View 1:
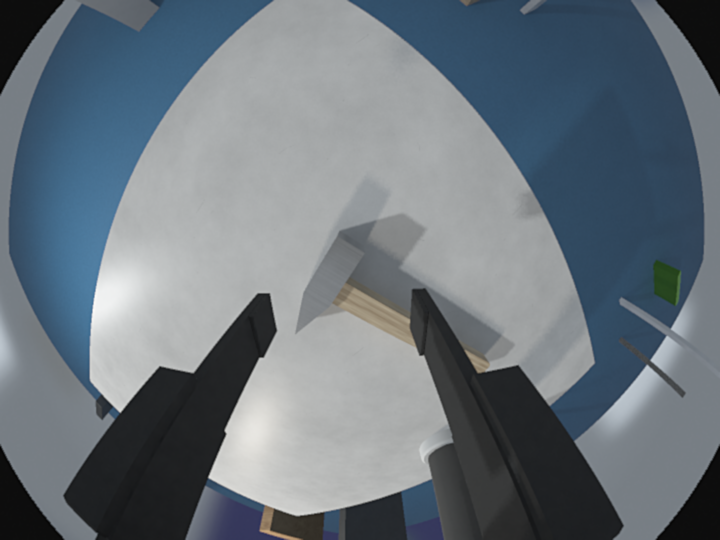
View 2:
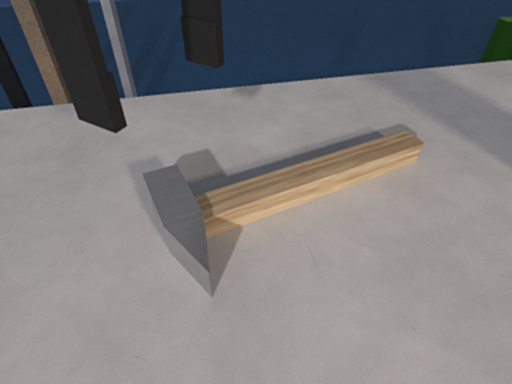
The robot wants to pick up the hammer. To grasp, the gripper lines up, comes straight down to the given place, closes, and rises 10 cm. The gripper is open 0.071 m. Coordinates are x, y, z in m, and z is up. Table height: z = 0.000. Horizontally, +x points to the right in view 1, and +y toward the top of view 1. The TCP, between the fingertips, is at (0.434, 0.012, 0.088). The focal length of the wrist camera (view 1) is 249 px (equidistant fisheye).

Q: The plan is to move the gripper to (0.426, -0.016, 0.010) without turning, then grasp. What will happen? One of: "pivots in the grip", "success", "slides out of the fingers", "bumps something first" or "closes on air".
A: bumps something first

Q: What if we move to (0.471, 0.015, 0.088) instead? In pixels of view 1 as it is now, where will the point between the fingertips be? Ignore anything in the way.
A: (413, 307)

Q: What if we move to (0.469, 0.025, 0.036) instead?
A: (396, 259)

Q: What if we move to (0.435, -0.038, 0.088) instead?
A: (346, 382)

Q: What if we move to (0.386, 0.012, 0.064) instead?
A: (267, 291)

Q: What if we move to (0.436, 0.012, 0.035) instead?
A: (347, 275)

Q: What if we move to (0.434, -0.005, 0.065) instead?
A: (343, 318)

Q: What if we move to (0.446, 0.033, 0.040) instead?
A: (363, 248)

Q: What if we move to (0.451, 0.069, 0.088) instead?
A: (376, 196)
